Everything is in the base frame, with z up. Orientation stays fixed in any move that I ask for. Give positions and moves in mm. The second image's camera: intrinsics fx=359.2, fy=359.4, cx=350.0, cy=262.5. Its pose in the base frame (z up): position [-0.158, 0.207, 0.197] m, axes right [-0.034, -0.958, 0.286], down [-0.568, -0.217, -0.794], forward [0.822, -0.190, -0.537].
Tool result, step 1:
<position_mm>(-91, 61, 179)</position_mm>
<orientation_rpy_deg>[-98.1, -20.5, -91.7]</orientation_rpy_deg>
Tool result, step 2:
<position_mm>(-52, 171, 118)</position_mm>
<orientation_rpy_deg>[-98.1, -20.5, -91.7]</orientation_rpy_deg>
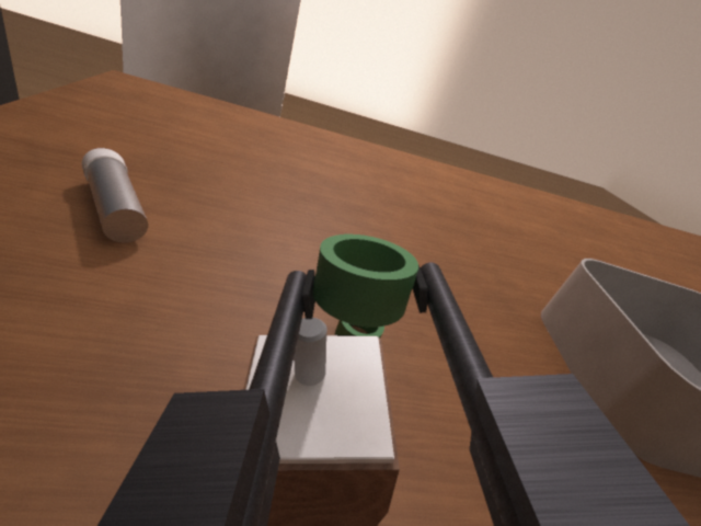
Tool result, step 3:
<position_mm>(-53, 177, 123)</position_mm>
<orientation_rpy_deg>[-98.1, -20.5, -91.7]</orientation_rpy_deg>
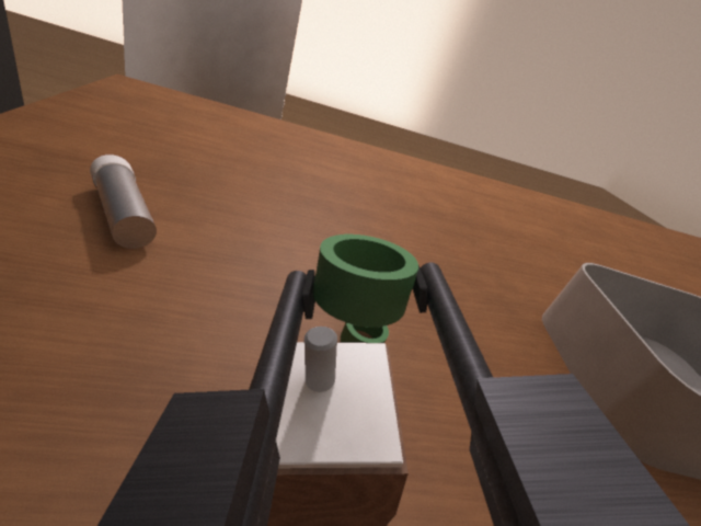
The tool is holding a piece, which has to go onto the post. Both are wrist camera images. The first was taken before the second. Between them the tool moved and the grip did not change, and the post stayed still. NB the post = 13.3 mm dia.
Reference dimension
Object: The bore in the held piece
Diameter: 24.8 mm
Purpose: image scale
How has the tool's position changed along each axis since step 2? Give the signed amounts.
(-1, 6, 5)

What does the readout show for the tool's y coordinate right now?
177 mm

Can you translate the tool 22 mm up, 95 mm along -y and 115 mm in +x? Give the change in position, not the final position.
(115, -95, 22)
